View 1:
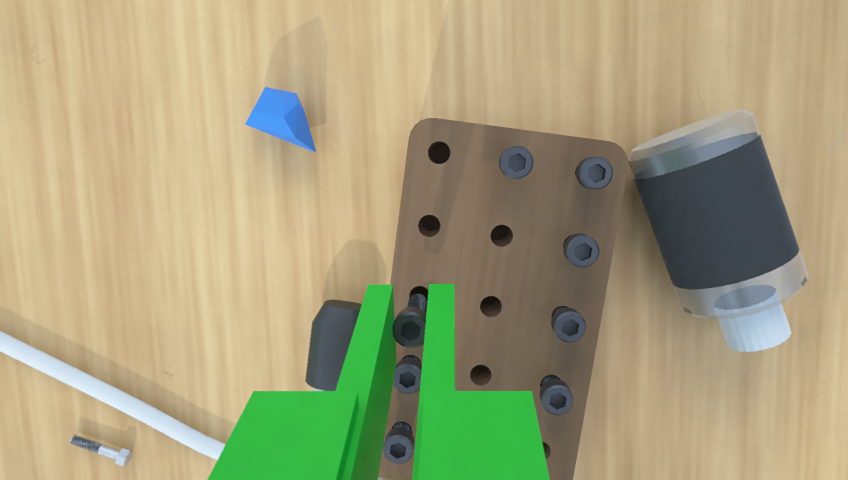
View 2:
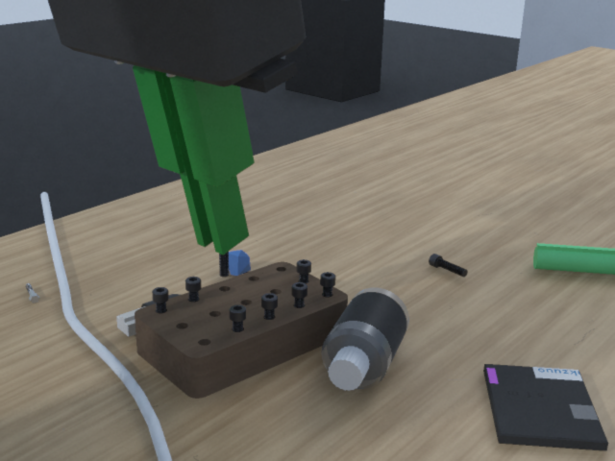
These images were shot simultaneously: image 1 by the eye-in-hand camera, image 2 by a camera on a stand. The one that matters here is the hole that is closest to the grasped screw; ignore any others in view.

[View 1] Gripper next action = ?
It's lined up and straight, so guide it straight in.
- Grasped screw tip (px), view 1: (418, 303)
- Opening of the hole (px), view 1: (419, 296)
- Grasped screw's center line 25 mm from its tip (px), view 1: (410, 330)
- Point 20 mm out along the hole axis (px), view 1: (414, 315)
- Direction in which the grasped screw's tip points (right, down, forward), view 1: [0.04, -0.14, 0.99]
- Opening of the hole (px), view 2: (224, 288)
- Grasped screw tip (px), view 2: (224, 275)
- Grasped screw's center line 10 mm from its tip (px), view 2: (223, 257)
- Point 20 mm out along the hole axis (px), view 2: (223, 253)
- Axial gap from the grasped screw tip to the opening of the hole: 7.8 mm
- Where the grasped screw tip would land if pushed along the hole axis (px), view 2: (224, 288)
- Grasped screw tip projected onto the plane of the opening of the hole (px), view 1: (419, 296)
